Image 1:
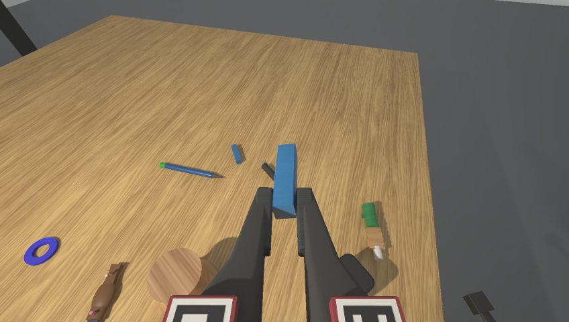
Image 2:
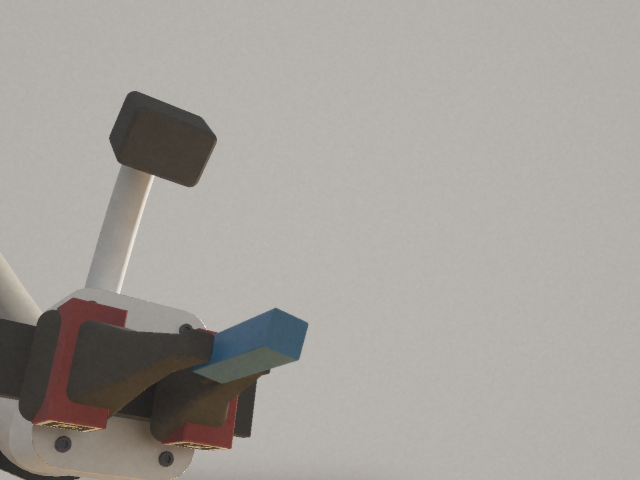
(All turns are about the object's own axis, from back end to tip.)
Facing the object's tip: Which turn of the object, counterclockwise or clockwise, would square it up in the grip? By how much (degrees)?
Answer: Counterclockwise, 10°
